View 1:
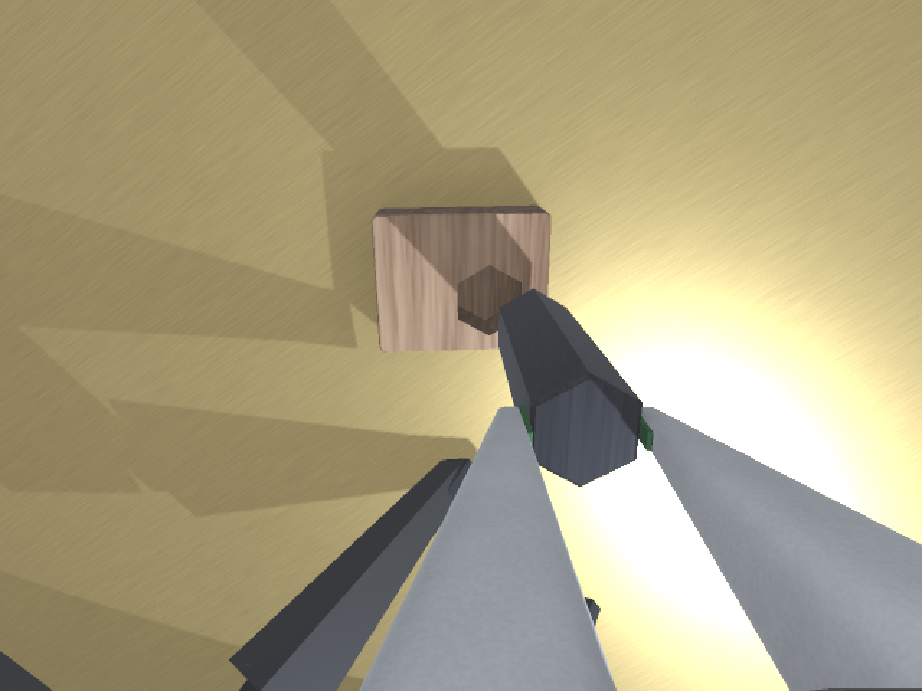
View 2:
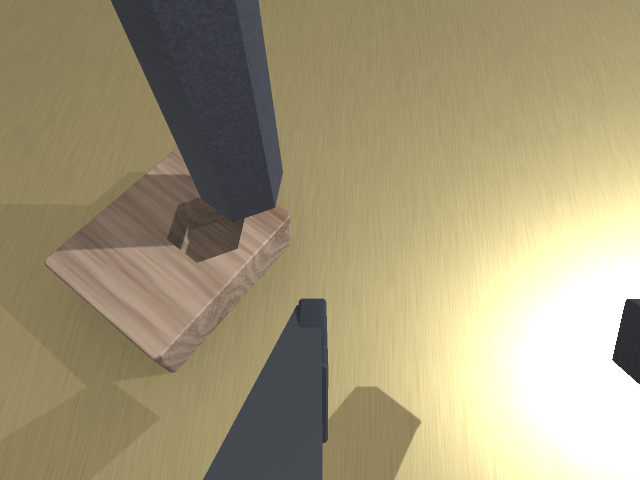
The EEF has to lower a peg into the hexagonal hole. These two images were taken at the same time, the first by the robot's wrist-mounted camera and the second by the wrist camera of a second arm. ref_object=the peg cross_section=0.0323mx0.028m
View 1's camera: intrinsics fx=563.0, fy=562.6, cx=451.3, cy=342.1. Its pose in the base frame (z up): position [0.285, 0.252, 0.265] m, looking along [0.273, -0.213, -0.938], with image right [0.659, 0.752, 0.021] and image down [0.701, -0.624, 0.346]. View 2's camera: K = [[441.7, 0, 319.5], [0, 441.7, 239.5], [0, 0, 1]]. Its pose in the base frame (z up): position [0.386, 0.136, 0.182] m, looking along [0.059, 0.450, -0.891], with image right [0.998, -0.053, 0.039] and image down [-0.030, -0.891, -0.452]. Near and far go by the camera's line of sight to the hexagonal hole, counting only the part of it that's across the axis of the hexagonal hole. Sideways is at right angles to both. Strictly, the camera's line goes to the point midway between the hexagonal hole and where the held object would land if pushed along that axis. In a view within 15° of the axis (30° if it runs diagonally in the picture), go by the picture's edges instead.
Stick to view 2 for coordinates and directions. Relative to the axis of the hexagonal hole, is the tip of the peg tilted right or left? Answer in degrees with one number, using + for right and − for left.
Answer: 2
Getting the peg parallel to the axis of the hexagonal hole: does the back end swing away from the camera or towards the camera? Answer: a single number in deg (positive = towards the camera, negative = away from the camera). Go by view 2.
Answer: 2
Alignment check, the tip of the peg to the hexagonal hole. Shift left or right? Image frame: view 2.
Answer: left
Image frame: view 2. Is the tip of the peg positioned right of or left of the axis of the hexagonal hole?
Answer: right
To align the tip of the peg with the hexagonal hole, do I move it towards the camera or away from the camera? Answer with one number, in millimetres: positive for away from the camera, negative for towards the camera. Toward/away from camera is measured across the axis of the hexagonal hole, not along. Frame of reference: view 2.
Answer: -4
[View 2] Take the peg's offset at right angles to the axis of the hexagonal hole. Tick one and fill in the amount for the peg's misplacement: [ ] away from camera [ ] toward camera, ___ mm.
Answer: Away from camera, 4 mm
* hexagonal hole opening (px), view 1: (489, 301)
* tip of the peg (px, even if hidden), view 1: (531, 325)
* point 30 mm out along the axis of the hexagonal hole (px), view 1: (495, 322)
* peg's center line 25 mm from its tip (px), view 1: (540, 343)
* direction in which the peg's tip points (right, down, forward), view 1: [0.00, -0.30, 0.95]
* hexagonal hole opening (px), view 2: (207, 226)
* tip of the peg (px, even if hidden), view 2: (243, 187)
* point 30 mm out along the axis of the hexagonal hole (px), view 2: (190, 183)
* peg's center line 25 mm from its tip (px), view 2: (231, 144)
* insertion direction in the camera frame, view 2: [-0.04, 0.45, 0.89]
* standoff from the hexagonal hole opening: 15 mm
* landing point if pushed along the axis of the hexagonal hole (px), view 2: (247, 207)
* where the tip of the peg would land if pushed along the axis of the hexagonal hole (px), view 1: (526, 314)
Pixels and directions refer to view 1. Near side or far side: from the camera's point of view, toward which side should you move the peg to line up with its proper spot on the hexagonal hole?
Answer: Near side
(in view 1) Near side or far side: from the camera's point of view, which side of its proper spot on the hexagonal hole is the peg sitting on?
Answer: Far side
